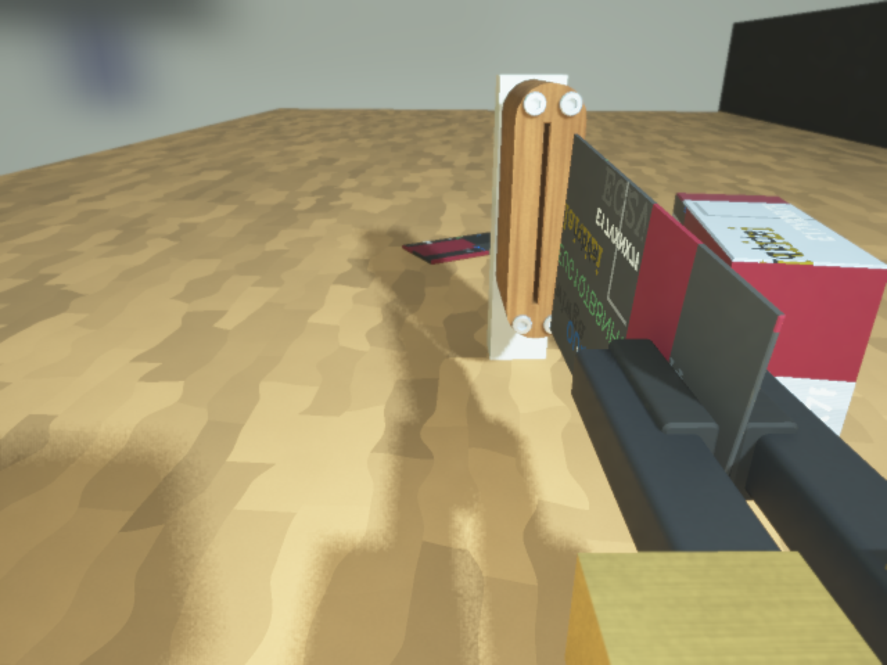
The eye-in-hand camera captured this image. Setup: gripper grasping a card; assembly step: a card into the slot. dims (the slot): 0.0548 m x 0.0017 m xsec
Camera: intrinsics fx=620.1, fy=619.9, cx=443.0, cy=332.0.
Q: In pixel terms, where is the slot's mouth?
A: [540, 219]
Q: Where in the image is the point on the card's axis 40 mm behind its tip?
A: [614, 317]
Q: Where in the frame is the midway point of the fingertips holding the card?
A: [656, 371]
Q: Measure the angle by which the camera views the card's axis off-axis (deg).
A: 29 deg
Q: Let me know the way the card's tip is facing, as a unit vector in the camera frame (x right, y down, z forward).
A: [-0.11, -0.52, 0.84]
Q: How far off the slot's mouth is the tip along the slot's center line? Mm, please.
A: 27.3 mm
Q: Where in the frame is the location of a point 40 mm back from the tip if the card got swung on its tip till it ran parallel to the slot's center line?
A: [601, 293]
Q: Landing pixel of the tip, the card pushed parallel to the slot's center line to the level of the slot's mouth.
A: [544, 215]
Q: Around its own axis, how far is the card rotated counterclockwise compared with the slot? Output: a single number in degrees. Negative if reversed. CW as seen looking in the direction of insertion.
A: 0
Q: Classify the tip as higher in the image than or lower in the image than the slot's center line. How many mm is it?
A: higher, 1.3 mm
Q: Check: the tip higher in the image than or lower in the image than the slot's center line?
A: higher
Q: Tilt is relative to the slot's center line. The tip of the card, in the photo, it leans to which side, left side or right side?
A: left
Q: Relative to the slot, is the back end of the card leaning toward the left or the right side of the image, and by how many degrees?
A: Toward the right side, 5 degrees
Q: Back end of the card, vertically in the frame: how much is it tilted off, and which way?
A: 8°, down
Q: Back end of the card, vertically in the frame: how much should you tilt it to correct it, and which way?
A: 8°, up
